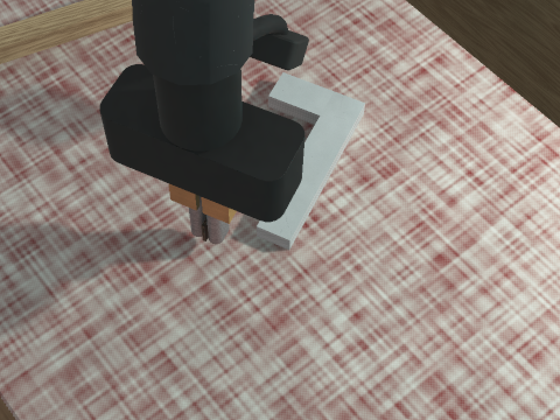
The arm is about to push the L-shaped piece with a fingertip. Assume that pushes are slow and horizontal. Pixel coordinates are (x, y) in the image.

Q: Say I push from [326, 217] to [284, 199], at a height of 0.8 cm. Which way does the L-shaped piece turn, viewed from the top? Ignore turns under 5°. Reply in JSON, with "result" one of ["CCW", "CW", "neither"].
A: {"result": "CW"}

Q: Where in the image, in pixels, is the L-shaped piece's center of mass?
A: [309, 150]

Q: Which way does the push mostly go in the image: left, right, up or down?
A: left
